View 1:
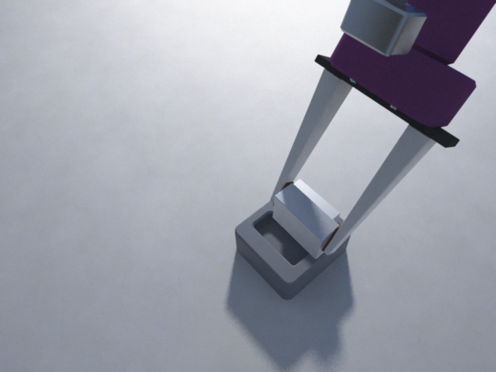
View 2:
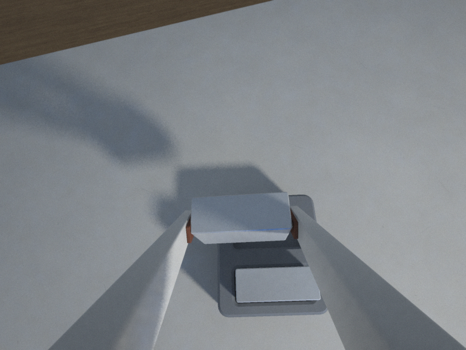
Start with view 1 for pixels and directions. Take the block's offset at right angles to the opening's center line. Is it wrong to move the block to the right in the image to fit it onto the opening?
Yes

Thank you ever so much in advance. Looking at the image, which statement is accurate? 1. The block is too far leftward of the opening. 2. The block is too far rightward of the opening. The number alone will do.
2

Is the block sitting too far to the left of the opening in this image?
No

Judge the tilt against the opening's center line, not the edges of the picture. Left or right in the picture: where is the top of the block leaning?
Right

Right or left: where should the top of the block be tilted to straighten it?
left

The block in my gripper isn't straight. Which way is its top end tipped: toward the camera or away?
Toward the camera.

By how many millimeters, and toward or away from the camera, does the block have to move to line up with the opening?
10.6 mm away from the camera.
